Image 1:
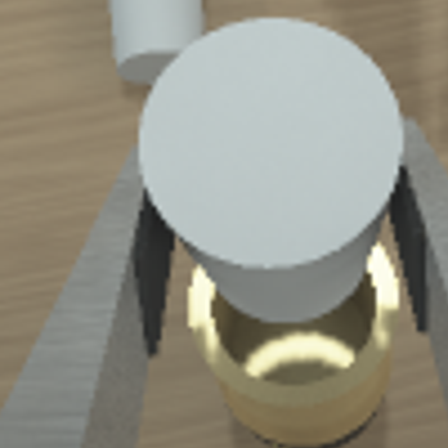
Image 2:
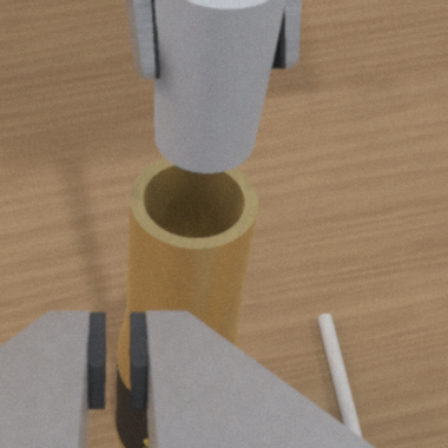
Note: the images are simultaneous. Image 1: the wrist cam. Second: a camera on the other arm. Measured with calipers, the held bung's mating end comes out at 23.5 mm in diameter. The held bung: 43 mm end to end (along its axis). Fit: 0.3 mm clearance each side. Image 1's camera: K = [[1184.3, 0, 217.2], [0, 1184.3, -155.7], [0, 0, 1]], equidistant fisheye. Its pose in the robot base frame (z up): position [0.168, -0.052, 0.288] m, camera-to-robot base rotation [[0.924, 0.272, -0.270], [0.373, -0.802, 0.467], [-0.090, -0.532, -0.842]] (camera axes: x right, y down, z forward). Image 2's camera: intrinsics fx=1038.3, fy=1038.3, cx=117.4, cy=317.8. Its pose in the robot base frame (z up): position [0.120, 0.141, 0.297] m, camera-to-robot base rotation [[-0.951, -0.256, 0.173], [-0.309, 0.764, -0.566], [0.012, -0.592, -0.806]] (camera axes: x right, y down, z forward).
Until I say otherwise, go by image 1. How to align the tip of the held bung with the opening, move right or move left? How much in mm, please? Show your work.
Tip at (286, 240), opening at (293, 304)
Gap along the axis ≈ 24.2 mm
Pushed straight in, it lands at (292, 277)
Its miss has a component of 1.0 px left
Scale that way ≈ 6.87 px/mm
Offset = 1.0 / 6.87 = 0.1 mm
Answer: right, 0.1 mm
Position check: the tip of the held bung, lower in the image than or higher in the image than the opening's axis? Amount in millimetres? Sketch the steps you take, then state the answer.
Tip at (286, 240), opening at (293, 304)
Gap along the axis ≈ 24.2 mm
Pushed straight in, it lands at (292, 277)
Its miss has a component of 27.1 px up in the image
Scale that way ≈ 6.6 px/mm
Offset = 27.1 / 6.6 = 4.1 mm
Answer: higher, 4.1 mm
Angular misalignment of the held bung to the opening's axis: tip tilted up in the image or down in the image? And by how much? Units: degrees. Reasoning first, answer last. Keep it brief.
Tip at (286, 240)
30 mm back along its center line: (276, 176)
If it were straight, that would be at (276, 176)
The difference has a component of 0.0 px down in the image
At about 9.16 px/mm, that's 0.0 / 9.16 = 0.0 mm
Its top leans asin(0.0 / 30) = 0° that way
Answer: 0 degrees
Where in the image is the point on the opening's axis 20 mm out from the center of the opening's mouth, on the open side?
(289, 278)
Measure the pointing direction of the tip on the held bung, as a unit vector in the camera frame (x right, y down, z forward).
[0.09, 0.53, 0.84]
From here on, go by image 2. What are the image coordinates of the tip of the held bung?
(204, 137)
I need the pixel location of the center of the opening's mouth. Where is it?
(193, 199)
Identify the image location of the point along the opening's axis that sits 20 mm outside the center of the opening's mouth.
(200, 138)
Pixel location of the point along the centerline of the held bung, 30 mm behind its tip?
(217, 23)
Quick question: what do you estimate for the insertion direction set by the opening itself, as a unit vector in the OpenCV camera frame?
[-0.01, 0.59, 0.81]
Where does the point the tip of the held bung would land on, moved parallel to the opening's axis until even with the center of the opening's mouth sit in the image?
(196, 212)
